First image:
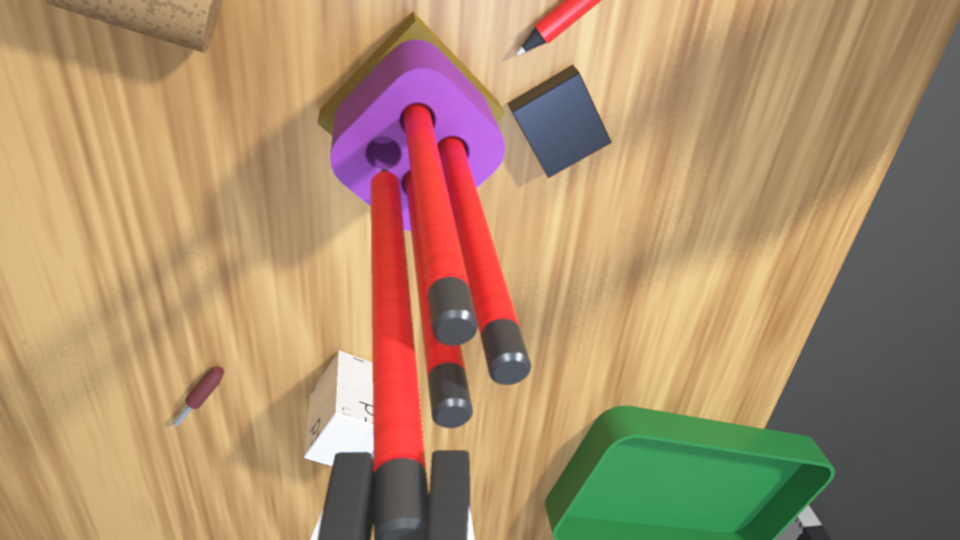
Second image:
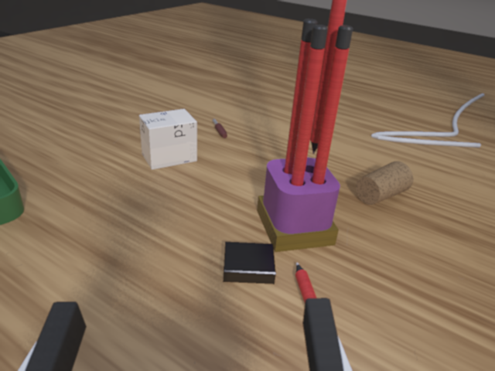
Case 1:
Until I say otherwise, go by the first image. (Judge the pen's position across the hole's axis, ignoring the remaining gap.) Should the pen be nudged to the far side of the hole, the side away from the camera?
Yes

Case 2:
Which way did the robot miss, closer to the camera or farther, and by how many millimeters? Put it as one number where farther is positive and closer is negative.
-1 mm
